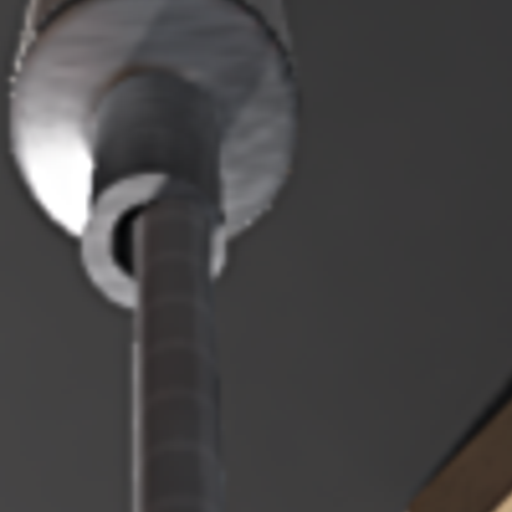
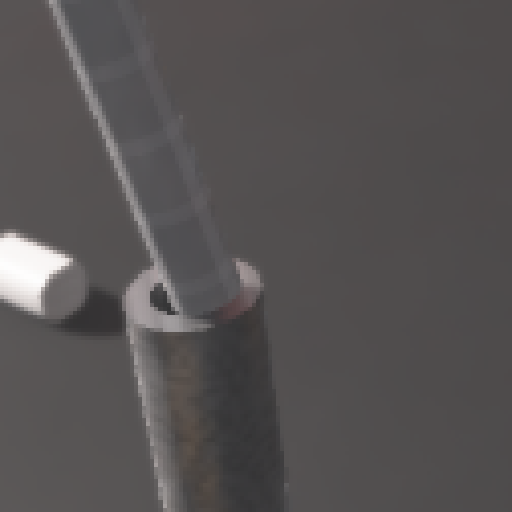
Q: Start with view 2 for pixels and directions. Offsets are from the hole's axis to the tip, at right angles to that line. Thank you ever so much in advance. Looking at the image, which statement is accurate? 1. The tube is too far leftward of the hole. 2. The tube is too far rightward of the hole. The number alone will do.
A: 2

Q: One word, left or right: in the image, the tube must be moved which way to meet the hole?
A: left

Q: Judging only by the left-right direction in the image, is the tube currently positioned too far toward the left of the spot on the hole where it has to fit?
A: No

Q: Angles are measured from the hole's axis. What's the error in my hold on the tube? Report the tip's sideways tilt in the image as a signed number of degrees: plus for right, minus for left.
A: 10°

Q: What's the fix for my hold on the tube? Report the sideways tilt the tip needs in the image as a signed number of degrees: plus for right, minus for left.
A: -10°

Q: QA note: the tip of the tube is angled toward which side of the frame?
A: Right

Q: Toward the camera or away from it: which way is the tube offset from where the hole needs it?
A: Toward

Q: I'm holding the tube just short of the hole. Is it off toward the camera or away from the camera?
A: It's off toward the camera.
